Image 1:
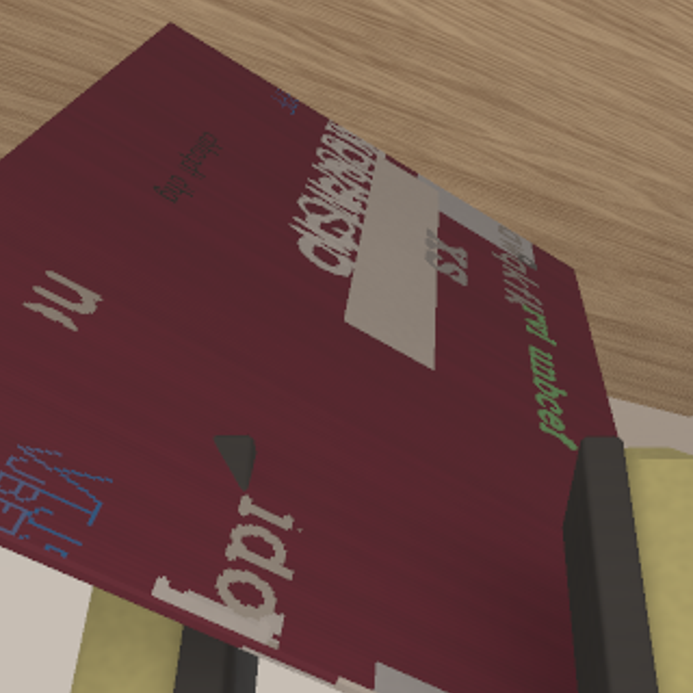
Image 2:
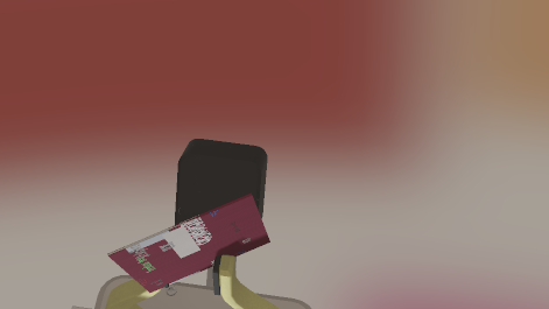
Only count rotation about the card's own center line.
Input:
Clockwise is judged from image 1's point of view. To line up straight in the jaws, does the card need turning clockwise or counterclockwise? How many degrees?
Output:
30 degrees counterclockwise

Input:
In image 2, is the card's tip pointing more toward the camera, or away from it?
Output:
Toward

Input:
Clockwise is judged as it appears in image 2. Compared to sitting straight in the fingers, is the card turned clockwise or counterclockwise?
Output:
Counterclockwise
